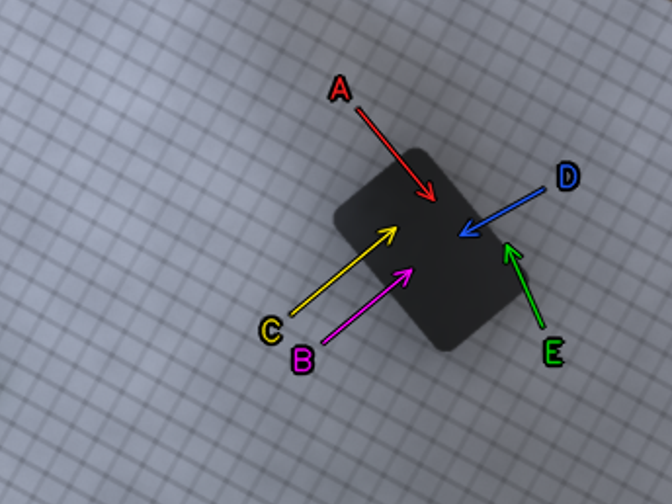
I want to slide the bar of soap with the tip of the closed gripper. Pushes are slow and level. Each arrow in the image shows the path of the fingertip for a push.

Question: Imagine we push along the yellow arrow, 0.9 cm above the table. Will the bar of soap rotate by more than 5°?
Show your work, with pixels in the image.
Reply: The push goes from (291, 314) to (395, 228).
In the image, it goes mostly right.
The center of mass is at (432, 251).
The push's line passes above the center of mass.
Pushing right, above the center of mass, turns it clockwise.
Answer: Yes.
